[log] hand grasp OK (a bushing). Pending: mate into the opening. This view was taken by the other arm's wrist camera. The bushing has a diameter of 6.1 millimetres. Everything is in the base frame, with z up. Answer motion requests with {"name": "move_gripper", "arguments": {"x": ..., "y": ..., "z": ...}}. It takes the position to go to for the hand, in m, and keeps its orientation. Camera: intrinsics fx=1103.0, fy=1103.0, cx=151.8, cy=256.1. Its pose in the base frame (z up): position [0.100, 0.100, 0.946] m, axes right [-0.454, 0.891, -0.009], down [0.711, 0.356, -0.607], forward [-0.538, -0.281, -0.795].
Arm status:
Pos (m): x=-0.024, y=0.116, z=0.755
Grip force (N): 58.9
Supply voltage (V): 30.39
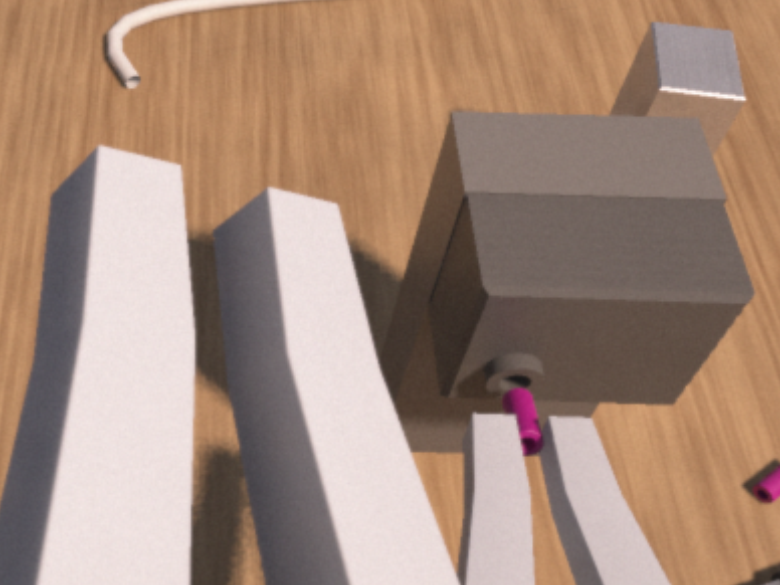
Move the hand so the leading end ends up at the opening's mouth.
{"name": "move_gripper", "arguments": {"x": -0.027, "y": 0.114, "z": 0.756}}
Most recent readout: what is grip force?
58.9 N
